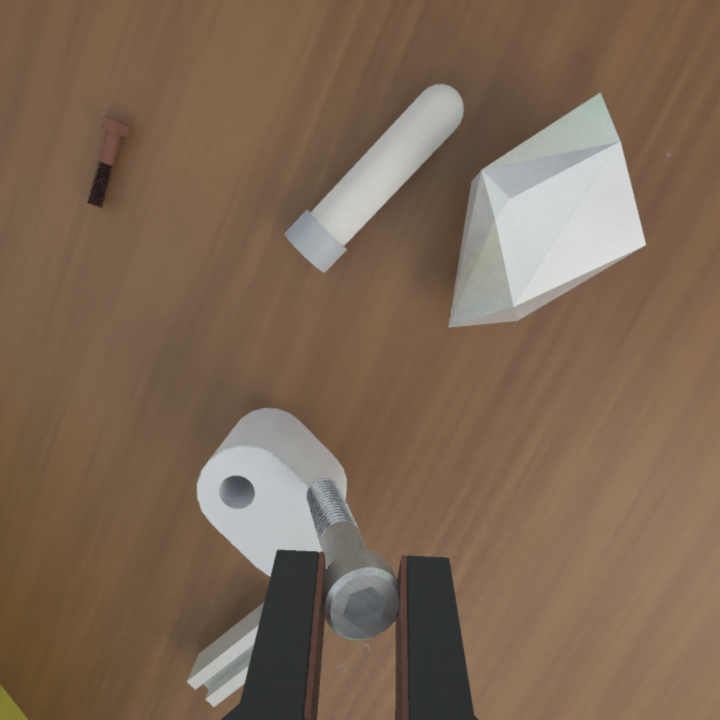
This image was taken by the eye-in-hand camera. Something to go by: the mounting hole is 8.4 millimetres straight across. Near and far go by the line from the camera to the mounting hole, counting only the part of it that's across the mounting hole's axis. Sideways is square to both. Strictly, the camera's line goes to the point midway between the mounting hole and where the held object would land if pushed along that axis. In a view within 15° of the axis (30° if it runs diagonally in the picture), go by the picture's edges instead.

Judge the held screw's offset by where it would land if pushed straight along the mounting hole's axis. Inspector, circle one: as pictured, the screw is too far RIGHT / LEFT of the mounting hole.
Right

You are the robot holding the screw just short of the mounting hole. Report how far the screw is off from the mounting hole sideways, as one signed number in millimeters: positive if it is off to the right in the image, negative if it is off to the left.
+18.5 mm

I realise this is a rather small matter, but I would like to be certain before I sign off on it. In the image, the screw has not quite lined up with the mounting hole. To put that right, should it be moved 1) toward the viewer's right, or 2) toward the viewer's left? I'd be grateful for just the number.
2

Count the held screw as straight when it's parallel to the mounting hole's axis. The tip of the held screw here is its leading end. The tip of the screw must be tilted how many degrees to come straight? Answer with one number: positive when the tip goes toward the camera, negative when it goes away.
+6°

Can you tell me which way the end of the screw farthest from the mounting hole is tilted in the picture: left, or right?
Right

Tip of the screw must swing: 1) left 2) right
2

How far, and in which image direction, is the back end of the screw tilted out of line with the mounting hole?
13° to the right

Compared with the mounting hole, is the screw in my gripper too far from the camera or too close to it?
It's too close to the camera.

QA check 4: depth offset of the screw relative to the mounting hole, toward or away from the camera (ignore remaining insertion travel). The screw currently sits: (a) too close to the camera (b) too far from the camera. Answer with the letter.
a
